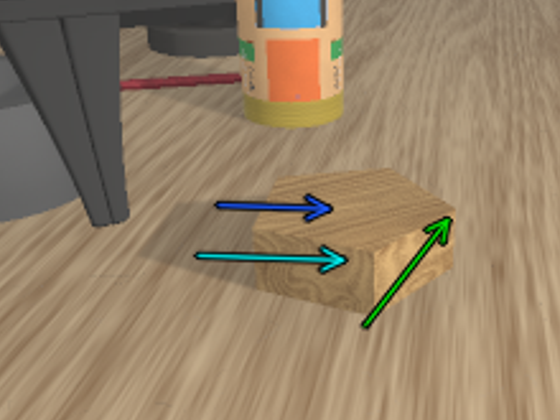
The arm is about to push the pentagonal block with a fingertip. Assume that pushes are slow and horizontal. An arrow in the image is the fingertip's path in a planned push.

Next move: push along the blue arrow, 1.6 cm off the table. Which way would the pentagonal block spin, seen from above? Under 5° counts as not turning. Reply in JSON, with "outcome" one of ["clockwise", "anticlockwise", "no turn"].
{"outcome": "clockwise"}
